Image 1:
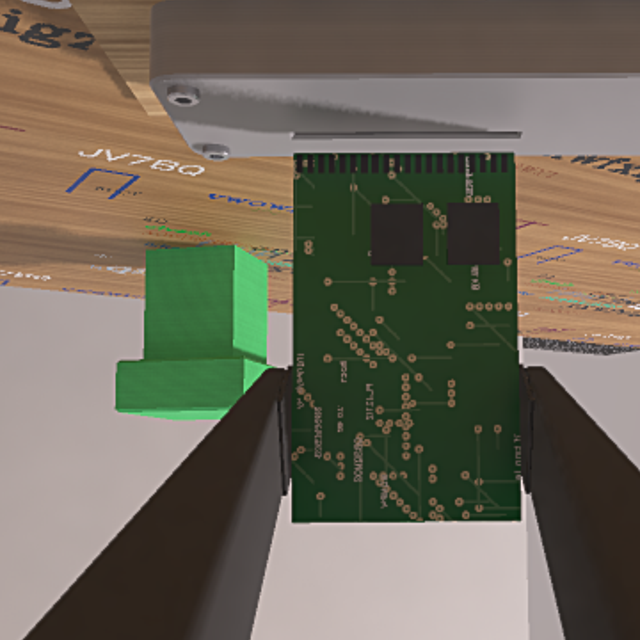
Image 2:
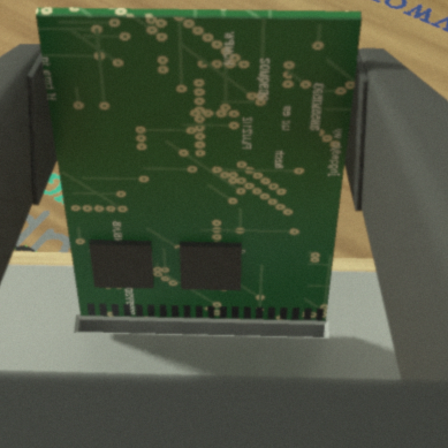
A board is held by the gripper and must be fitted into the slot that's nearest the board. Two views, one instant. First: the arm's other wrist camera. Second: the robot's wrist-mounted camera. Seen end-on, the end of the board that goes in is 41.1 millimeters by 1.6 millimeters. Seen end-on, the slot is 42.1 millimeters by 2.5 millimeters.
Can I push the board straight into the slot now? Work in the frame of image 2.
Yes. It's lined up and straight, so push it straight in.
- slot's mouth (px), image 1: (405, 135)
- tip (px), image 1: (404, 153)
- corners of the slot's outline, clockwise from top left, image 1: (292, 133), (518, 132), (517, 137), (294, 138)
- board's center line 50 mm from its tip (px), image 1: (406, 421)
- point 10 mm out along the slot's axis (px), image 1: (406, 187)
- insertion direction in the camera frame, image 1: [-0.01, -0.99, 0.11]
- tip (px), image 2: (202, 315)
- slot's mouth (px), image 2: (201, 326)
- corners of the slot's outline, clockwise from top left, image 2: (79, 317), (324, 322), (325, 335), (77, 330)
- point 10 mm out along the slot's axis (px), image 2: (200, 292)
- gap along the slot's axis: 3.6 mm
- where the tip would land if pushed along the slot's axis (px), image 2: (203, 327)
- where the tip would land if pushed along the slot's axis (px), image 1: (404, 135)
